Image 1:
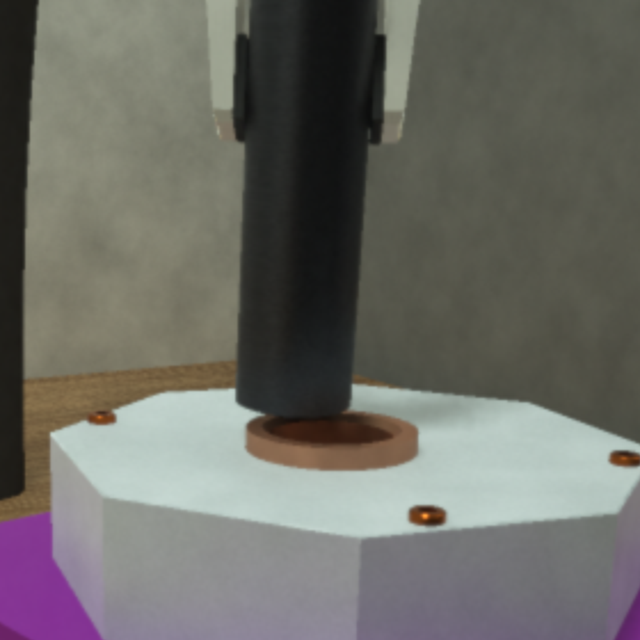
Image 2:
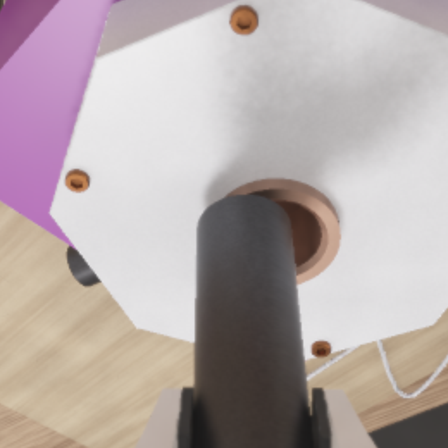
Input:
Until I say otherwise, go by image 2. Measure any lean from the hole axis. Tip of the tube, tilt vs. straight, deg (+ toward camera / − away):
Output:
3.3°

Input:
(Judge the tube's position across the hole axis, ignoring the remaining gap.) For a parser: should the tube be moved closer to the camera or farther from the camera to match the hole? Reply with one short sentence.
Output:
It should be moved farther from the camera.

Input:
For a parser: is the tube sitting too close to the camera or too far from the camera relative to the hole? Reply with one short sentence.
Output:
It is too close to the camera.

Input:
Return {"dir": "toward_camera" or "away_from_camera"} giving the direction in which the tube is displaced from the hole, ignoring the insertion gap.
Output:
{"dir": "toward_camera"}

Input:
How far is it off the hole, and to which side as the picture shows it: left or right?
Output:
7.4 mm to the left
